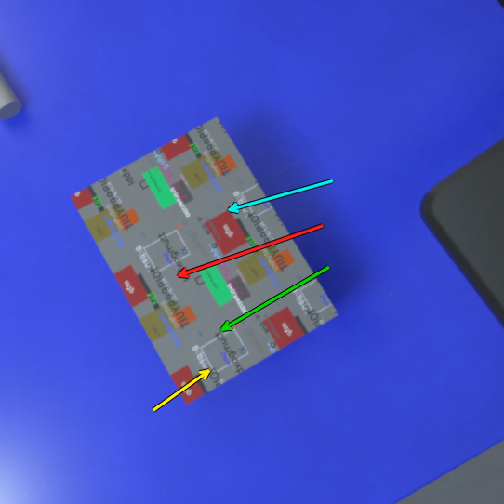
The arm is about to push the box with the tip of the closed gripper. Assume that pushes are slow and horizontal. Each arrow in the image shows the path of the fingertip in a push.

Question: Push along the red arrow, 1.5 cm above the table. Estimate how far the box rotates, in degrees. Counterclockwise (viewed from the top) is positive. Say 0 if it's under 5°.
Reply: 0
